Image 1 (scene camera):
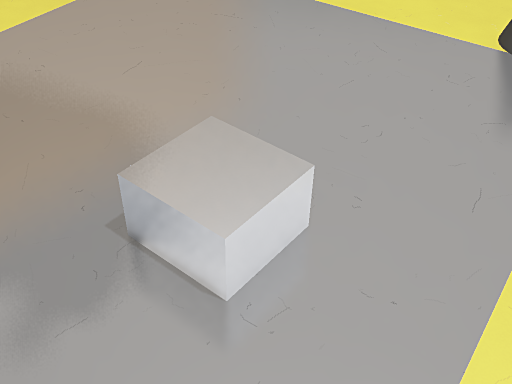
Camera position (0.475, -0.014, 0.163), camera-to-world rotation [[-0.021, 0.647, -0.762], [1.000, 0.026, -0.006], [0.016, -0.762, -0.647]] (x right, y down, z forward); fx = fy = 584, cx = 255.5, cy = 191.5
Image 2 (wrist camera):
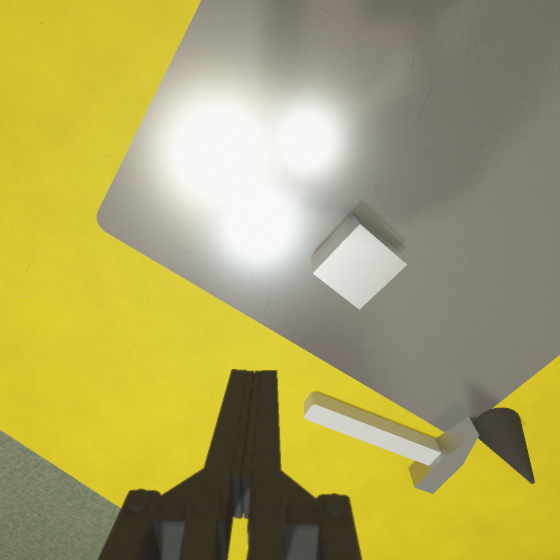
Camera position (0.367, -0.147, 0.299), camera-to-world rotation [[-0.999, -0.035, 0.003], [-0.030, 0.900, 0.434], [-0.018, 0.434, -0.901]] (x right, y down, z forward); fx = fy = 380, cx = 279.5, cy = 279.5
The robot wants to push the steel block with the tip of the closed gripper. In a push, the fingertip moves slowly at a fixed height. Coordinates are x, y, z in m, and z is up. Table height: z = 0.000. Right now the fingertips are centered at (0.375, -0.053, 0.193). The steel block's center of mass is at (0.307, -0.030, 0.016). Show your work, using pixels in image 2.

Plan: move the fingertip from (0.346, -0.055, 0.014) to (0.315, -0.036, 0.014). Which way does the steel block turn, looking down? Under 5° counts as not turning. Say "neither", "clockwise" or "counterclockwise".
Center of mass: (356, 261)
Path: (310, 228) to (346, 253)
The line of the push goes through the center of mass.
That leaves almost no lever to turn it.
Answer: neither
